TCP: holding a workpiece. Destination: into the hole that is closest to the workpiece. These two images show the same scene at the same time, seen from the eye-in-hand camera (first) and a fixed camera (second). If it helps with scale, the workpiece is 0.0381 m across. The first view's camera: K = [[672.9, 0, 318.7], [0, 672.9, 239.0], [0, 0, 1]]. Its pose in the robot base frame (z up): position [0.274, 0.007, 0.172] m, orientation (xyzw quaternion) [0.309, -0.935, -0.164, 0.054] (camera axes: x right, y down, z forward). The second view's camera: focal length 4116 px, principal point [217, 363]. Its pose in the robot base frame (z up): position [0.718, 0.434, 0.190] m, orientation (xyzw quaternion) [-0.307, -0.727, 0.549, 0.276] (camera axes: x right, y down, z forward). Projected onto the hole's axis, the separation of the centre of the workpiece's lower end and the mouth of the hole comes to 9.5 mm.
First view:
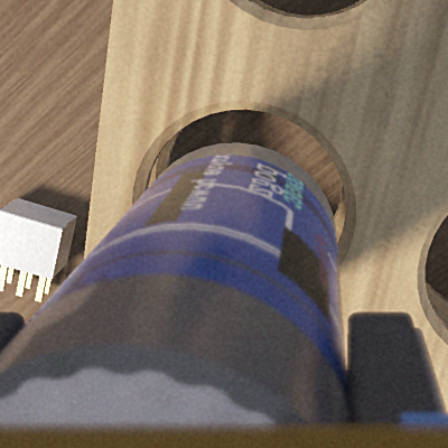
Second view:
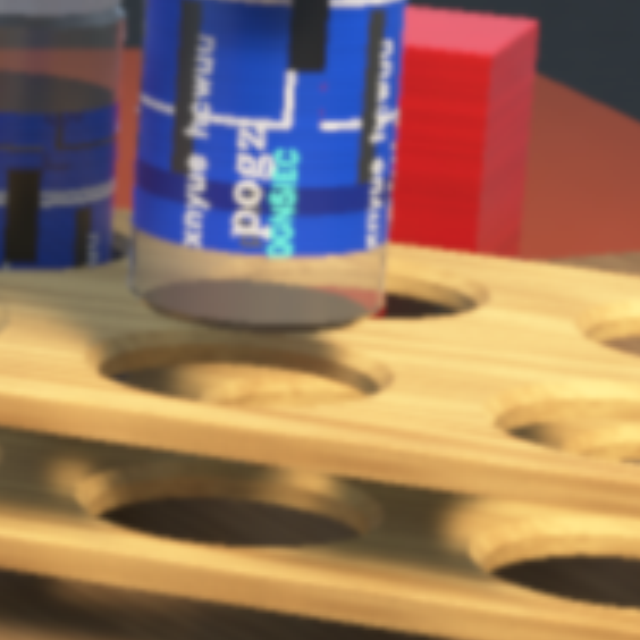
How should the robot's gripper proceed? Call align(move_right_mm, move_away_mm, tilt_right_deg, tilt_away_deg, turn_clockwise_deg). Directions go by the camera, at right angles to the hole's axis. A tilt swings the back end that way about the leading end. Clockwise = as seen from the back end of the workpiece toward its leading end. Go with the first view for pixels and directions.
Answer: align(-0.5, -1.7, 0, 0, 0)
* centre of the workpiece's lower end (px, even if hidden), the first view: [239, 237]
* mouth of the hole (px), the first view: [244, 213]
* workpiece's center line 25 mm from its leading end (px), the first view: [221, 289]
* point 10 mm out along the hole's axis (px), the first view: [239, 229]
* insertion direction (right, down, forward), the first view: [0.00, -0.34, 0.94]
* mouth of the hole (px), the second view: [239, 366]
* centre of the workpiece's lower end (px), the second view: [254, 305]
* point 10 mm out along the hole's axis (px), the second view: [243, 301]
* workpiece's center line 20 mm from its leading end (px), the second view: [263, 174]
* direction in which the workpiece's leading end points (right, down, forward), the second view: [-0.06, 0.97, 0.24]
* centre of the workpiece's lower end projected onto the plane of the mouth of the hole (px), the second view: [250, 367]
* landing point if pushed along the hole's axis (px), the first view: [244, 221]
